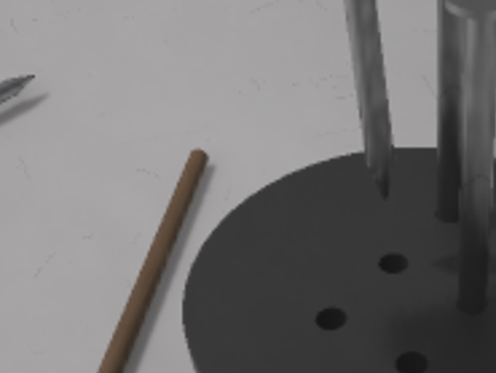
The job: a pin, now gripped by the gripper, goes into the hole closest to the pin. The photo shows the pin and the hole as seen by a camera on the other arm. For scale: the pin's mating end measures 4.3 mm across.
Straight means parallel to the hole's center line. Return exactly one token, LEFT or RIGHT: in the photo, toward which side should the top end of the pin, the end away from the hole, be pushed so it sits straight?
RIGHT

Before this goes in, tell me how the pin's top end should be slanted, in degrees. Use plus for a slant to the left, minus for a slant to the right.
-4°

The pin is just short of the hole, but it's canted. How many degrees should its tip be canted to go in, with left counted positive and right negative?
+4°

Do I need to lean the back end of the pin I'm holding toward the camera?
Yes.

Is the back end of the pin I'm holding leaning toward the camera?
No.

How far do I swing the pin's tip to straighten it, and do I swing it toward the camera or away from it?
10°, away from the camera

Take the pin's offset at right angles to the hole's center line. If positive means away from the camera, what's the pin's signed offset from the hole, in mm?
+1.9 mm

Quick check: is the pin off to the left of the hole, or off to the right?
It's off to the left.
